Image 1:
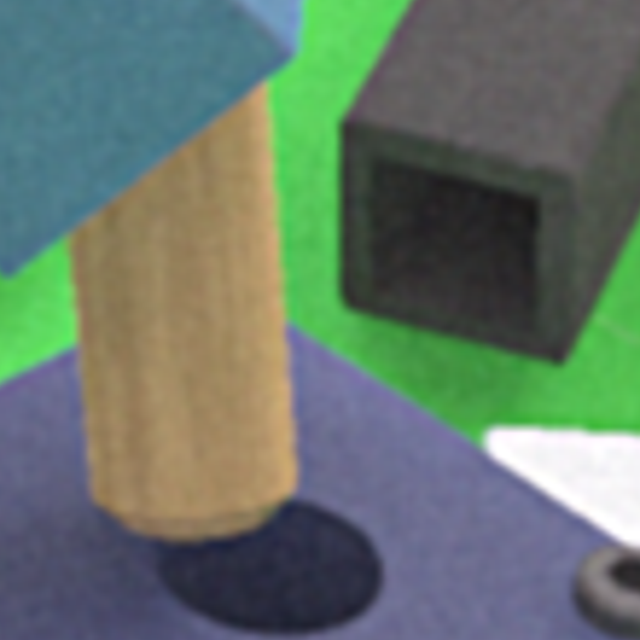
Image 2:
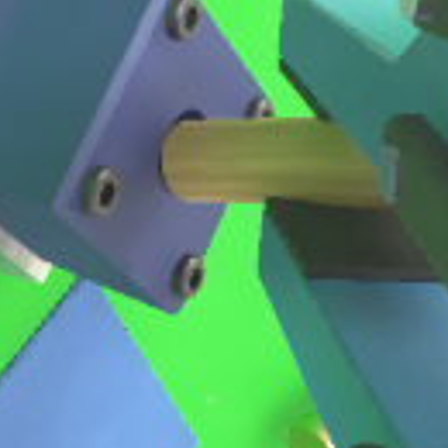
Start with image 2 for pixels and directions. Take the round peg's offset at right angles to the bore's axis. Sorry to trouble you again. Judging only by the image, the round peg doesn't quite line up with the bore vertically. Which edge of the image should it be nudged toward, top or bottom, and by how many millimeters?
Top, 1.3 mm
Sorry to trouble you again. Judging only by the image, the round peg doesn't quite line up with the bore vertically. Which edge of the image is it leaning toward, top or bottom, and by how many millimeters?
Bottom, 1.3 mm
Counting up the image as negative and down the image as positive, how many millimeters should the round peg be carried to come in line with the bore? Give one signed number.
-1.3 mm
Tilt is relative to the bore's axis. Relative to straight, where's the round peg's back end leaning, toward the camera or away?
It's leaning toward the camera.
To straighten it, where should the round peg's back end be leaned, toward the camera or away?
It should be leaned away from the camera.
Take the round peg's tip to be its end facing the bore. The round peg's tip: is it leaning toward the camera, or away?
away
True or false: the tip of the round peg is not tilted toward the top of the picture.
True
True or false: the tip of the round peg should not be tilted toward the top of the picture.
False
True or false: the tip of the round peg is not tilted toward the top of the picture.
True
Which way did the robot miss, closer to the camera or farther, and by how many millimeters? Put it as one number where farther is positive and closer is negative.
-4.0 mm
